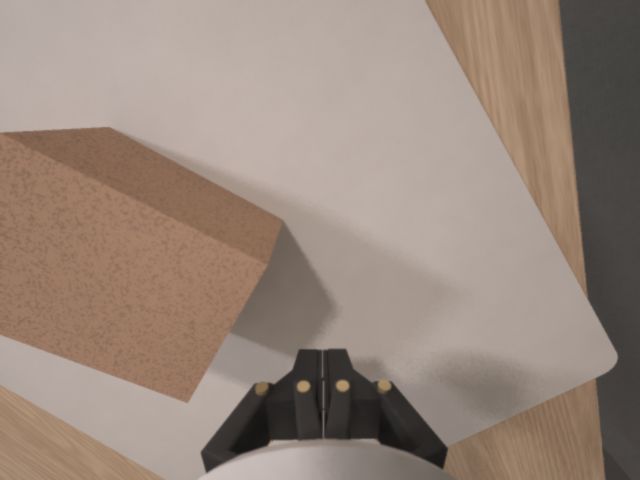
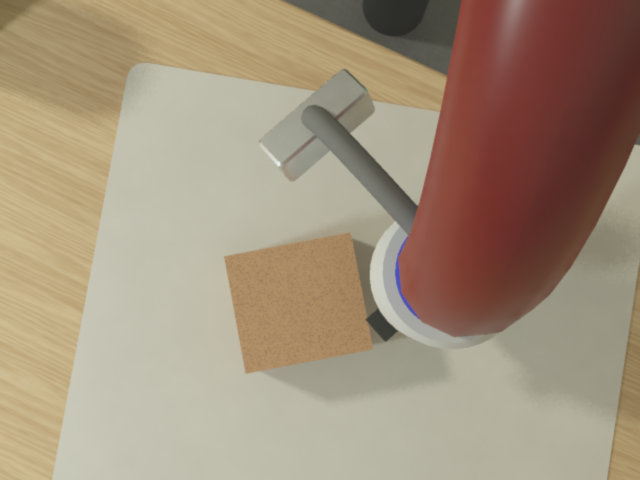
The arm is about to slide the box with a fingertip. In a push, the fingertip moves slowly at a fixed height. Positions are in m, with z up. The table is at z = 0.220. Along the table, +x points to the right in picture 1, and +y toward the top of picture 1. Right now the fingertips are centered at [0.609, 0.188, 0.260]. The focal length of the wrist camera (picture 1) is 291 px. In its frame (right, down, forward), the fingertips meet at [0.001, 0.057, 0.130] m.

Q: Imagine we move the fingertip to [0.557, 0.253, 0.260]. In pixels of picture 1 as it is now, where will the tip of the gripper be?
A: [178, 232]

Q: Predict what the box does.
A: It slides, and turns counterclockwise by about 40° (seen from above).

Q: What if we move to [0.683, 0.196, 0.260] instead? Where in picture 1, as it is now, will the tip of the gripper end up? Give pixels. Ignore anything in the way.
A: [491, 352]

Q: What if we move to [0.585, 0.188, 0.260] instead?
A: [268, 367]

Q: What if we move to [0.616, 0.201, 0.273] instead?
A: [340, 368]

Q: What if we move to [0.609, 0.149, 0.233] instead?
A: [321, 381]

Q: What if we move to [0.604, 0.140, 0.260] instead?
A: [311, 438]

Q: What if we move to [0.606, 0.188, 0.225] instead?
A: [316, 317]
